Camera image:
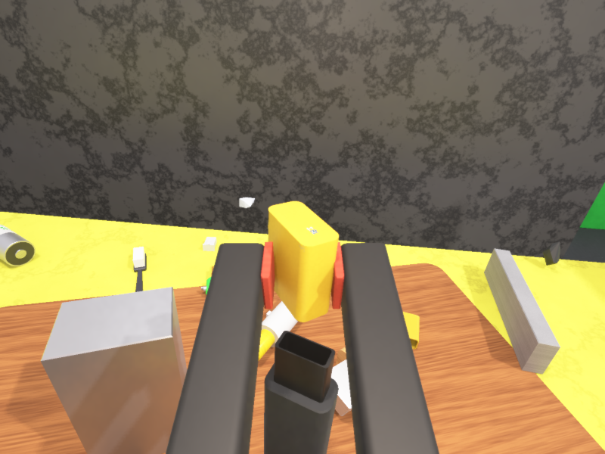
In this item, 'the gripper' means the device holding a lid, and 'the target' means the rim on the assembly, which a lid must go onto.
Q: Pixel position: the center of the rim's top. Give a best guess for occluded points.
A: (304, 348)
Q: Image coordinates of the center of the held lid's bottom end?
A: (296, 294)
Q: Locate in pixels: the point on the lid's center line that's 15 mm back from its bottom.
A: (299, 256)
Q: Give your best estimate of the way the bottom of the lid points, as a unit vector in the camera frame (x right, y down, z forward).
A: [-0.06, 0.85, 0.52]
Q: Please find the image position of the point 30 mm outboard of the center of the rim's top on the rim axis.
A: (311, 283)
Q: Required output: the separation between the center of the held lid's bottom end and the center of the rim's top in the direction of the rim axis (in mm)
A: 23 mm
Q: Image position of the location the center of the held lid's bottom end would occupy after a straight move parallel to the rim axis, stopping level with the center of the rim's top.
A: (293, 343)
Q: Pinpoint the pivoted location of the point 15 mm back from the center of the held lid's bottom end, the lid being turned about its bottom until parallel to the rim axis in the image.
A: (299, 256)
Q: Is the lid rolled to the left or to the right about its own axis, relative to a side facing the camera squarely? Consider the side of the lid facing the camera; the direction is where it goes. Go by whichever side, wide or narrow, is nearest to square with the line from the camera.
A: Right
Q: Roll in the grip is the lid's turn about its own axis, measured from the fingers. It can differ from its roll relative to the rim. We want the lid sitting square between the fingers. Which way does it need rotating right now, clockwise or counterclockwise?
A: It needs rotating clockwise, by 30.2°.
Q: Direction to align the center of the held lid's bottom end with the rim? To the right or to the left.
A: Right
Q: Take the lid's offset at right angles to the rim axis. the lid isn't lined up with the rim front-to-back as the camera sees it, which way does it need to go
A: forward, toward the camera
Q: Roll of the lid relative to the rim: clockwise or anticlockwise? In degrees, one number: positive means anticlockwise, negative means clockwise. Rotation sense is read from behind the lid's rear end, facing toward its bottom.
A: -35.2
